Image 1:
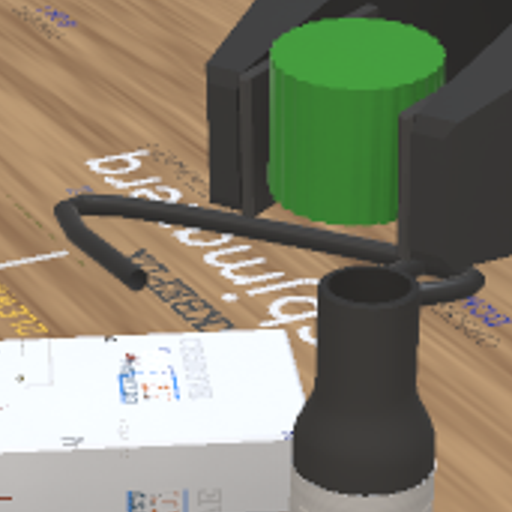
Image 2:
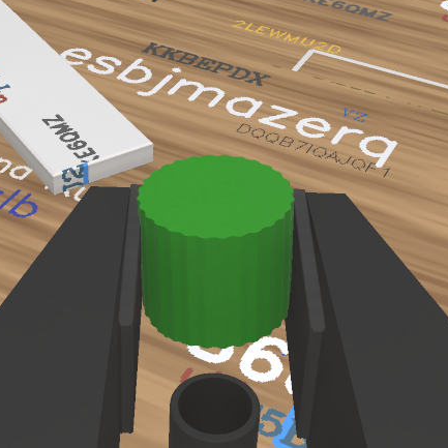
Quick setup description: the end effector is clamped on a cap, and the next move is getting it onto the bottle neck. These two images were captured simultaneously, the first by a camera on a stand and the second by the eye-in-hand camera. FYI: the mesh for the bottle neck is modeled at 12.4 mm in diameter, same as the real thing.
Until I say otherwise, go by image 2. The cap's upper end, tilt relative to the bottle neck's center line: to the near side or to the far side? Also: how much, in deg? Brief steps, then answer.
If it were straight, the cap would be seen about 47° from end-on
It's seen about 52° from end-on
Its upper end leans 52 - 47 = 5° to the far side, so its lower end points to the near side
Answer: far side, 5°
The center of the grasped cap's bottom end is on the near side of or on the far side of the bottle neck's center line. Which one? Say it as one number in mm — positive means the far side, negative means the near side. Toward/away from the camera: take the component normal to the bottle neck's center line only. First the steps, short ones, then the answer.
Image 2: lower end at [216, 300], bottle neck at [215, 405]
Image 1: lower end at [353, 185], bottle neck at [369, 285]
Let g be the gap along the axis, d the offset away from image 2's camera, and s the offset to the right in image 2
s ≈ -0.7 mm
In image 2 it looks 13.6 mm out along the axis: 0.67 g + 0.74 d = 13.6
In image 1 it looks 11.4 mm out along the axis: 0.91 g - 0.34 d + 0.24 s = 11.4
Solving: g = 14.6 mm, d = 5.1 mm
Answer: 5.1
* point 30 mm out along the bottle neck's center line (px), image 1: [378, 46]
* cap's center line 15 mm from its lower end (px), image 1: [356, 66]
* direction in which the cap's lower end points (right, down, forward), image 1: [0.03, 0.84, 0.54]
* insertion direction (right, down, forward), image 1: [0.02, 0.89, 0.46]
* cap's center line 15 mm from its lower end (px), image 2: [215, 205]
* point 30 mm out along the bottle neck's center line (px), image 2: [226, 234]
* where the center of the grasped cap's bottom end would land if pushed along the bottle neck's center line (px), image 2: [211, 377]
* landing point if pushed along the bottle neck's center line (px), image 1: [349, 300]
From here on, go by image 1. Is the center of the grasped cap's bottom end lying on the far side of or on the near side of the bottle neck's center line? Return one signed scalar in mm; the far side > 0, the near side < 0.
-4.6
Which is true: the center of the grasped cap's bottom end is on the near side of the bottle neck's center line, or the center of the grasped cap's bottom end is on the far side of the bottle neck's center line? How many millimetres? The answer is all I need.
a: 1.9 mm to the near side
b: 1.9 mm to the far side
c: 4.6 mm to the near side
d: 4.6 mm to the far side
c
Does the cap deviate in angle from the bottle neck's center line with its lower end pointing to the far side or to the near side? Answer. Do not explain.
far side
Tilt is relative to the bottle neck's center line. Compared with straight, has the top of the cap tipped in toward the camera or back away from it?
It has tipped 6 degrees in toward the camera.
